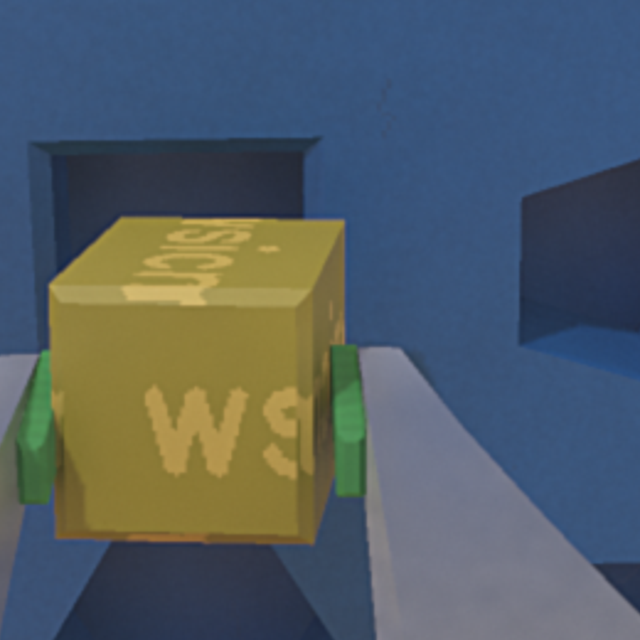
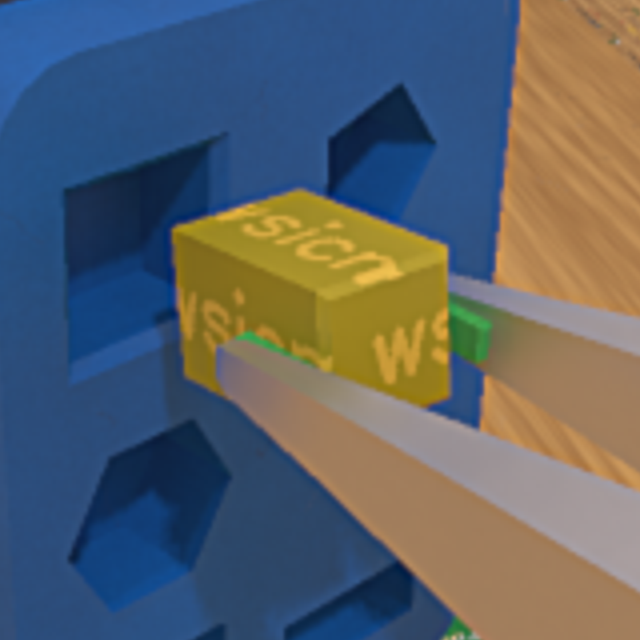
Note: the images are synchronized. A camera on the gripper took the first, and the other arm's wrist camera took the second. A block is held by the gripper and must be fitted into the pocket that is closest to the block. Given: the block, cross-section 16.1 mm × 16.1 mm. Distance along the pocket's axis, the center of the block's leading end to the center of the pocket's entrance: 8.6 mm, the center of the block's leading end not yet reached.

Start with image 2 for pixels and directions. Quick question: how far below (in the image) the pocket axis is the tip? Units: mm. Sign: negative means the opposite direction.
-2.2

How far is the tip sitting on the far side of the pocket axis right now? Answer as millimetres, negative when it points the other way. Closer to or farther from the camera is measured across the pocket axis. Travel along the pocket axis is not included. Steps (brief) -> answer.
Image 2: tip at (237, 279), pocket at (150, 257)
Image 1: tip at (235, 325), pocket at (180, 278)
Let g be the gap along the axis, d the offset away from image 2's camera, and s the offset downward in image 2
s ≈ -2.2 mm
In image 2 it looks 8.9 mm out along the axis: 0.74 g + 0.67 d = 8.9
In image 1 it looks 4.4 mm across the axis (right is positive): 0.87 d - 0.49 s = 4.4
Solving: g = 8.6 mm, d = 3.8 mm
So: 3.8

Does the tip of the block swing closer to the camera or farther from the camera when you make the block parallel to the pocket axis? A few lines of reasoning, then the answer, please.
Tip at (237, 279)
20 mm back along its center line: (361, 335)
If it were straight, that would be at (379, 352)
The difference has a component of 20.9 px closer to the camera
At about 5.95 px/mm, that's 20.9 / 5.95 = 3.5 mm
Its rear end leans asin(3.5 / 20) = 10° that way, so its tip points farther from the camera
So: closer

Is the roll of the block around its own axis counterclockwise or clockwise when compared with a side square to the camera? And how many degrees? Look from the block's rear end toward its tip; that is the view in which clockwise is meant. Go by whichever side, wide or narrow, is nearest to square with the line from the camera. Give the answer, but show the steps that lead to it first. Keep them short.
Across its tip, its midline runs from (232, 214) to (242, 343)
Square to the camera, that would run from (266, 216) to (209, 343)
So it's rolled about 35° counterclockwise
So: counterclockwise, 35°
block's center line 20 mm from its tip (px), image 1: (191, 399)
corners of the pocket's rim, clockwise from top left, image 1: (48, 160), (304, 156), (307, 391), (60, 397)
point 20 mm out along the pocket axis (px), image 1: (167, 379)
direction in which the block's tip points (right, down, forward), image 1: [0.06, -0.16, 0.99]
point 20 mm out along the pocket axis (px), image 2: (285, 329)
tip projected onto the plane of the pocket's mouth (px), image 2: (181, 250)
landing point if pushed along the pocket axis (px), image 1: (237, 285)
